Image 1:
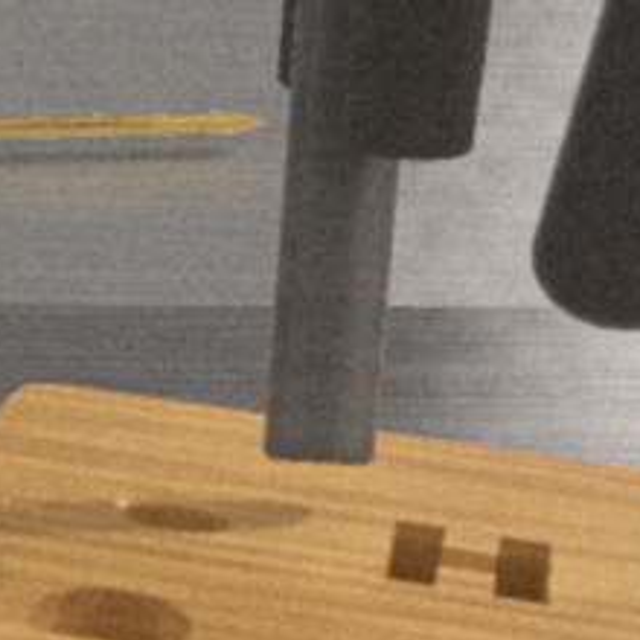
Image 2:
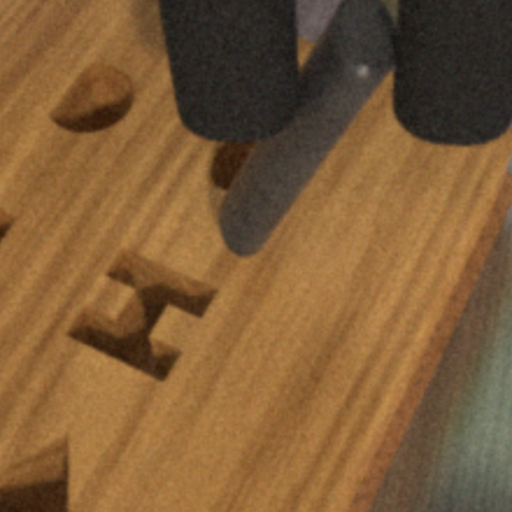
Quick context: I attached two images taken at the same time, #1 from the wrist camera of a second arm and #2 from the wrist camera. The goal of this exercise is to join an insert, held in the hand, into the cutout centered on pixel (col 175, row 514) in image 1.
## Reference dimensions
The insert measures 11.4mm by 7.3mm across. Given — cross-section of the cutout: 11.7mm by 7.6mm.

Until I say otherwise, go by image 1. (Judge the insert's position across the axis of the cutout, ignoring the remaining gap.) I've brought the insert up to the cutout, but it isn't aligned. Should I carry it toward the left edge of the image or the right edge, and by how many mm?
The left edge, 13.4 mm
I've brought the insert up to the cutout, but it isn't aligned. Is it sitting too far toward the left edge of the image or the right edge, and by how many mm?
The right edge, 13.4 mm
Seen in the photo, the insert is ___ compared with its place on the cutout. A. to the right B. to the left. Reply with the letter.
A
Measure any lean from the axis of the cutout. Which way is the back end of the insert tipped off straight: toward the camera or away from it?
The back end is tipped away from the camera.
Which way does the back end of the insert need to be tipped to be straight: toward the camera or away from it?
The back end needs to be tipped toward the camera.
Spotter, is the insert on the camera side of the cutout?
No
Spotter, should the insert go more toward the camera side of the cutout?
Yes
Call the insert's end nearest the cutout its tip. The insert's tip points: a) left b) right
b
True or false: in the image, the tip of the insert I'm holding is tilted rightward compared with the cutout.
True
